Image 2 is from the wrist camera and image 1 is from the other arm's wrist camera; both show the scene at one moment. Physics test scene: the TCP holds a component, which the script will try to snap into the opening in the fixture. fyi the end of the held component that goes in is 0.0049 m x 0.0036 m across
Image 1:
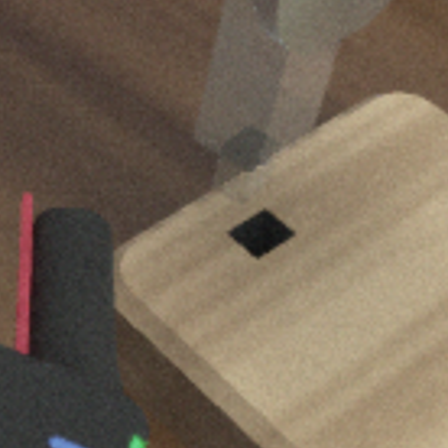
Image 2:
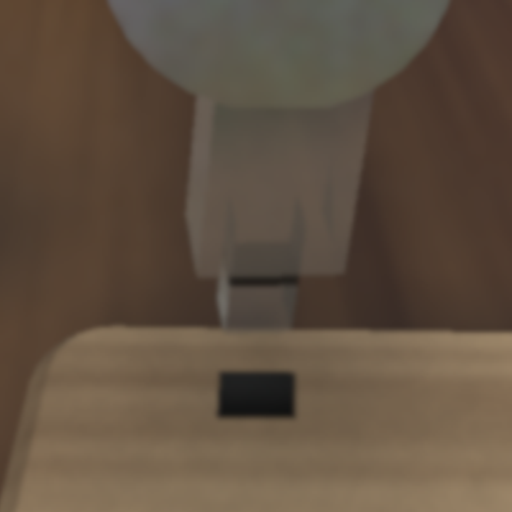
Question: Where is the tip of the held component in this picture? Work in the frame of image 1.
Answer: (240, 185)
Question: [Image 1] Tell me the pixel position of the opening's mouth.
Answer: (261, 233)
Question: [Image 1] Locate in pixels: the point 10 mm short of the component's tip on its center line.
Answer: (261, 105)
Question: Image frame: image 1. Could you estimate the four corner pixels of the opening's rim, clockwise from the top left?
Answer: (225, 232), (265, 208), (296, 234), (257, 259)
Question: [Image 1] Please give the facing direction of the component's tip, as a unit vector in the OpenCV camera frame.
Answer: [-0.09, 0.73, 0.68]
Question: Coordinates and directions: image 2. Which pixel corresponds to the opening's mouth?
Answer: (256, 394)
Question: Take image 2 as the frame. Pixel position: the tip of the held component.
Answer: (253, 316)
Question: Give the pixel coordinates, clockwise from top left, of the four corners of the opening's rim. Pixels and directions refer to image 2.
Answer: (219, 370), (295, 371), (296, 419), (216, 417)
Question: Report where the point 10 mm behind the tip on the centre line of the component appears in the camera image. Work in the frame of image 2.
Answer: (267, 203)
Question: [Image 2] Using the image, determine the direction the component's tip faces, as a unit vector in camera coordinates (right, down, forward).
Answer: [-0.10, 0.91, 0.40]
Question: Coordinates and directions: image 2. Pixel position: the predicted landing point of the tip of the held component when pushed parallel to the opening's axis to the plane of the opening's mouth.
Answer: (253, 355)
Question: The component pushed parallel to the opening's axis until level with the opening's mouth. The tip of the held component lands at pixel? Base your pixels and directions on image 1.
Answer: (233, 212)
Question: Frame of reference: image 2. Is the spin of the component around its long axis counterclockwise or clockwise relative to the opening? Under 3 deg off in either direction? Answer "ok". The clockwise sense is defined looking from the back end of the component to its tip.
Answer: Counterclockwise
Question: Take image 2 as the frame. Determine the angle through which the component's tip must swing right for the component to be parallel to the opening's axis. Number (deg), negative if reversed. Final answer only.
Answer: +6
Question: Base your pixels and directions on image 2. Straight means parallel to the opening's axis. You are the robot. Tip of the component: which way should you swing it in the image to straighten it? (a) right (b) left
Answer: a
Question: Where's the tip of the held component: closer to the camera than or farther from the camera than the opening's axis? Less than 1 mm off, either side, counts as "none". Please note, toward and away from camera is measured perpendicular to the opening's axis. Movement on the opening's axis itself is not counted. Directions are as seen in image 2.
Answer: Farther
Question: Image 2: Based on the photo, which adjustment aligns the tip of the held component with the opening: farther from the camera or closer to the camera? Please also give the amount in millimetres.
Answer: 3.7 mm closer
